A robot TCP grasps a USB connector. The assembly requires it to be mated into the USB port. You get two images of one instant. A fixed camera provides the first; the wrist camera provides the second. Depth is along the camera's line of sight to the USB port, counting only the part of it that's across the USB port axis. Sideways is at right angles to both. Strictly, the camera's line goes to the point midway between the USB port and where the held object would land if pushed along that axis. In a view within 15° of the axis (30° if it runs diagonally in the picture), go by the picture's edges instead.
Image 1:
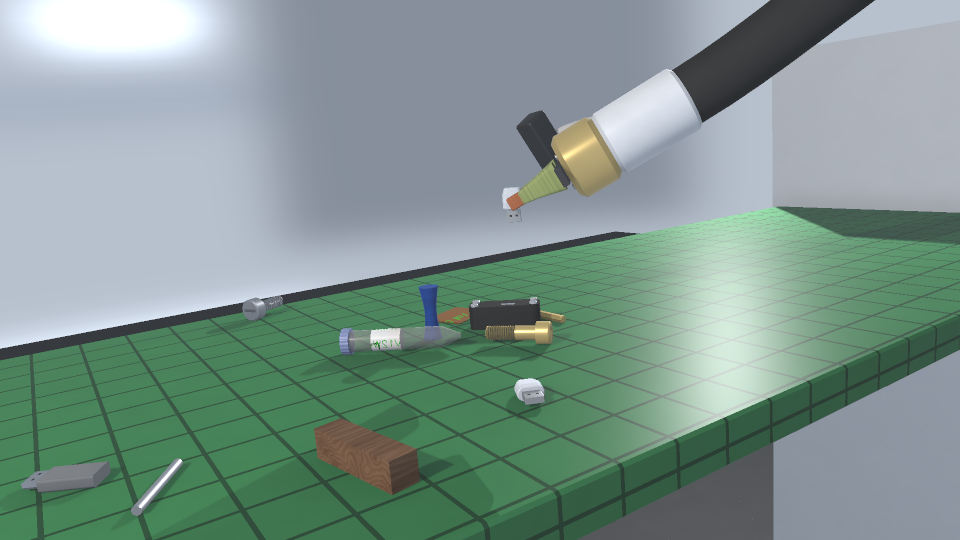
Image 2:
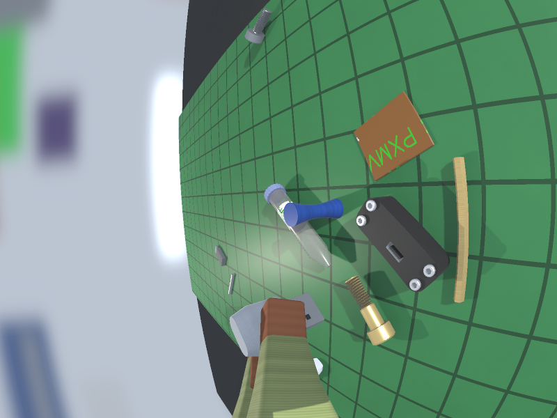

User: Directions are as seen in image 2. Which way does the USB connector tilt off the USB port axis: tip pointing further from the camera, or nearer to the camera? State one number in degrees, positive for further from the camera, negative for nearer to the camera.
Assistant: -2
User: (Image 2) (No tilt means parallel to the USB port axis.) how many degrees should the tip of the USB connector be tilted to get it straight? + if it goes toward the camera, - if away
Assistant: -2°
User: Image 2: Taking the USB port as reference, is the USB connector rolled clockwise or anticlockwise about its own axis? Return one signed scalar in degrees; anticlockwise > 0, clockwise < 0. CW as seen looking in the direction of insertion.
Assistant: -2
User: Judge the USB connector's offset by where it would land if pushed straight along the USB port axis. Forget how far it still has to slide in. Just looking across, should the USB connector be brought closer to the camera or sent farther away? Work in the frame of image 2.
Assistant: farther away
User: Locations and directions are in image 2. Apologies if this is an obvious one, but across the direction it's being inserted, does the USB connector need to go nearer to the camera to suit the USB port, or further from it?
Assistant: further
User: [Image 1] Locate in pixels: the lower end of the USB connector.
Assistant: [514, 221]
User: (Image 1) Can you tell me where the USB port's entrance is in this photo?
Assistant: [508, 303]
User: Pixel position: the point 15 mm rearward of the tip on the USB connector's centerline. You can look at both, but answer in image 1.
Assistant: [513, 204]
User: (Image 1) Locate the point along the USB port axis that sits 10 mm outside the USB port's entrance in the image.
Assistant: [507, 292]
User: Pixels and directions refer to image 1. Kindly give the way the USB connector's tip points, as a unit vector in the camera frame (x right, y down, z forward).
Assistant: [0.09, 0.97, 0.22]
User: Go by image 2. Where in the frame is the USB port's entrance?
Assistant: [394, 252]
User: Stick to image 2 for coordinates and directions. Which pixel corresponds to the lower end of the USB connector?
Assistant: [314, 308]
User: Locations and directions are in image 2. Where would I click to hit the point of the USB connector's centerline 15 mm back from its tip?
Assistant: [279, 322]
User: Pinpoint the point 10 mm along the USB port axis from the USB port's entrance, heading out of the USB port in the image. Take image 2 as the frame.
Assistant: [385, 256]
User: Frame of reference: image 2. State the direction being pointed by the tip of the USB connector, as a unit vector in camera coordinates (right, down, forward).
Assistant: [0.86, -0.12, 0.50]
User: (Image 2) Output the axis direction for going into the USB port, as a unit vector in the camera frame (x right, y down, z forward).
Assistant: [0.85, -0.09, 0.53]
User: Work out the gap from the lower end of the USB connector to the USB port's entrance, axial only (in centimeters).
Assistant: 7.25
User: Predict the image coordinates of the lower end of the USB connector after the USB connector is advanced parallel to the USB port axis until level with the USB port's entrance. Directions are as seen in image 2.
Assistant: [410, 261]
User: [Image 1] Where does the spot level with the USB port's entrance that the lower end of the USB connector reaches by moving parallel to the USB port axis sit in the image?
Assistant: [520, 302]
